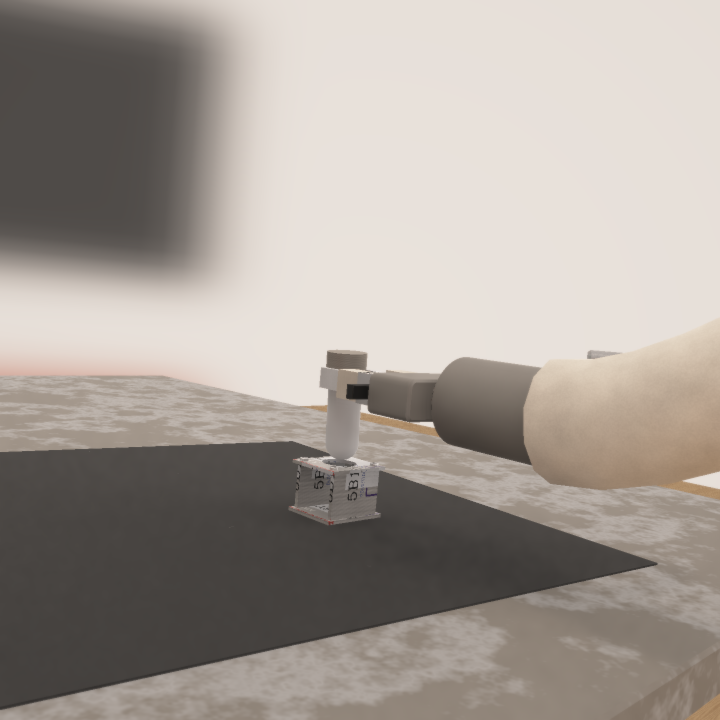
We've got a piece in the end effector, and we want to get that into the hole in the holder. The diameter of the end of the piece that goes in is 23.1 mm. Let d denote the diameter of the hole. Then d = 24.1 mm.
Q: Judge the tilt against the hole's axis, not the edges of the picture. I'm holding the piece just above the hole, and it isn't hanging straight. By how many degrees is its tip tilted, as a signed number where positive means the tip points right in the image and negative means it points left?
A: 2°

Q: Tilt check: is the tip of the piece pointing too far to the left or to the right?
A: right

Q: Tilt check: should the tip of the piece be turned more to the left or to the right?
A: left
